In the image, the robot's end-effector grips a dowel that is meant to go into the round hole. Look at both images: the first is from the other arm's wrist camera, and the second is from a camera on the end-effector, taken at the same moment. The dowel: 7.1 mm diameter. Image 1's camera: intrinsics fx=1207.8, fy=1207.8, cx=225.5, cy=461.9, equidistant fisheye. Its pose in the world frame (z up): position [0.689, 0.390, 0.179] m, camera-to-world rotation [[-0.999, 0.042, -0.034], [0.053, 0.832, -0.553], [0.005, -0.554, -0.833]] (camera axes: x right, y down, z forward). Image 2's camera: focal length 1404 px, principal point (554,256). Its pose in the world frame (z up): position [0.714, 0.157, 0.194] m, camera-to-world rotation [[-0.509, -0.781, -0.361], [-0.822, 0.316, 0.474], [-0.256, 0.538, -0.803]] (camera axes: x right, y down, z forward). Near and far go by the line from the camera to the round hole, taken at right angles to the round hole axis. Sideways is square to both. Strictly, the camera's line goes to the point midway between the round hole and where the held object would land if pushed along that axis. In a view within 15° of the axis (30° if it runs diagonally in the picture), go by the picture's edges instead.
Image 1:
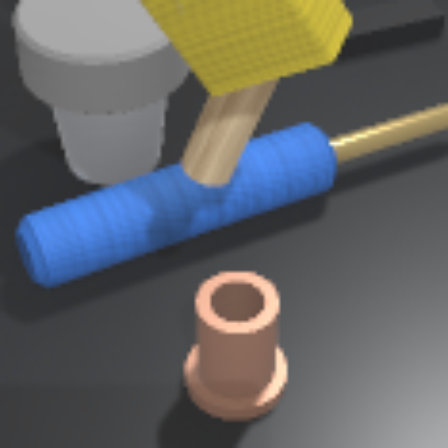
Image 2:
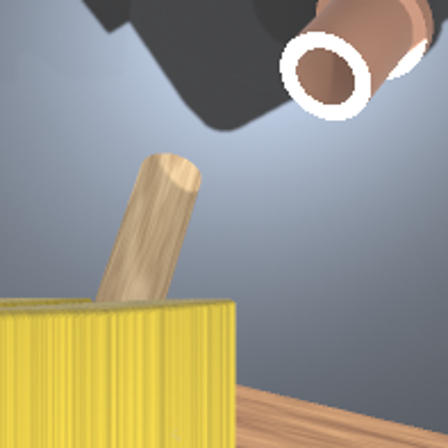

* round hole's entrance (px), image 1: (237,301)
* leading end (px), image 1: (206,168)
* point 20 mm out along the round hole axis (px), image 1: (239,210)
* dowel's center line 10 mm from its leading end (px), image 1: (231,113)
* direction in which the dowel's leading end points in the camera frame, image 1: [-0.34, 0.55, 0.76]
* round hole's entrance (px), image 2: (325,76)
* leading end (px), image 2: (171,174)
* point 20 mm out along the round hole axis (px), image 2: (263,146)
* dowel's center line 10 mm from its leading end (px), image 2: (150,238)
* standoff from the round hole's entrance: 32.1 mm
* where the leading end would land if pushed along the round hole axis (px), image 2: (283,57)
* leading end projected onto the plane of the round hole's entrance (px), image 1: (207,321)
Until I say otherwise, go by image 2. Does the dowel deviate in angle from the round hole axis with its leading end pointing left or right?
left
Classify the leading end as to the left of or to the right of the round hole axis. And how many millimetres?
left, 5.8 mm
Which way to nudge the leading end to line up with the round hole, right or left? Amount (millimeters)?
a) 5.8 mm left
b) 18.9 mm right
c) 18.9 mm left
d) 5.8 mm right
d
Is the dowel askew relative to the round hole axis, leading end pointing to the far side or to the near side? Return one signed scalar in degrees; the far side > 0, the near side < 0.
-5
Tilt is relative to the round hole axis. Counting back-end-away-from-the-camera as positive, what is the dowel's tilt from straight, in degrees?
5 degrees
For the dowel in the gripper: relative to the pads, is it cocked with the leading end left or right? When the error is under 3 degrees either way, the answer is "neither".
left
